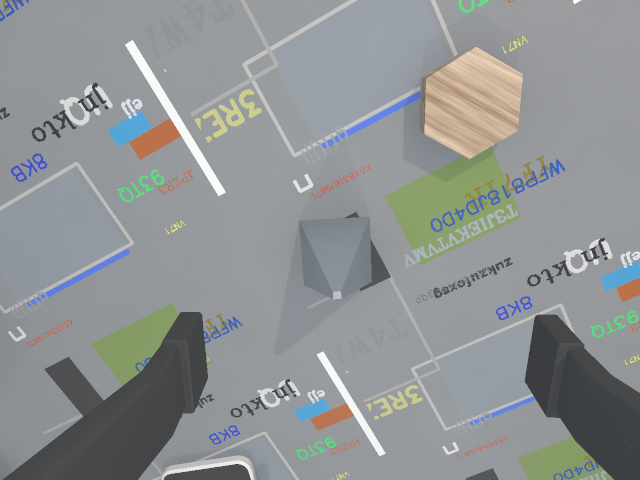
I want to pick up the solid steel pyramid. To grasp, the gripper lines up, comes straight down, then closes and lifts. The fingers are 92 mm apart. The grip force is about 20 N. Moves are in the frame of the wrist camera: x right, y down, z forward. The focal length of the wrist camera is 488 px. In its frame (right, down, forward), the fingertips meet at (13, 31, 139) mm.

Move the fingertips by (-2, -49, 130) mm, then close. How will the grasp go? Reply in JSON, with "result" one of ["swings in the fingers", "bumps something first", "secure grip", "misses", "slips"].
{"result": "misses"}

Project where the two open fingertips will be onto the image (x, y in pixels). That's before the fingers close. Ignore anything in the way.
(256, 206) and (423, 206)

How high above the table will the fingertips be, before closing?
34 mm
